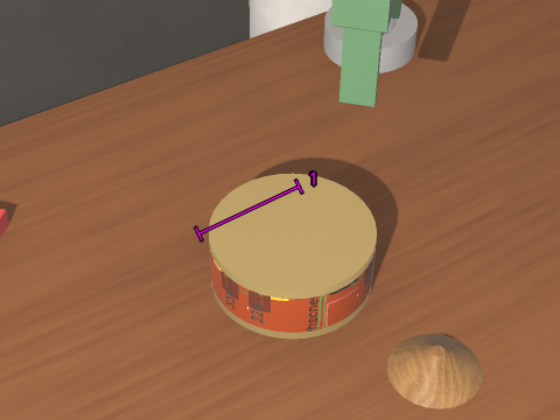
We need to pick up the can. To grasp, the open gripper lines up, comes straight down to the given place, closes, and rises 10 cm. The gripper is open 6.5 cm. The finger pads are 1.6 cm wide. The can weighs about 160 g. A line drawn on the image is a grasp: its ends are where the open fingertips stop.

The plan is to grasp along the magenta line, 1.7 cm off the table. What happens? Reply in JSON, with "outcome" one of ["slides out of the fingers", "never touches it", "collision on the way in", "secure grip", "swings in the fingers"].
{"outcome": "slides out of the fingers"}
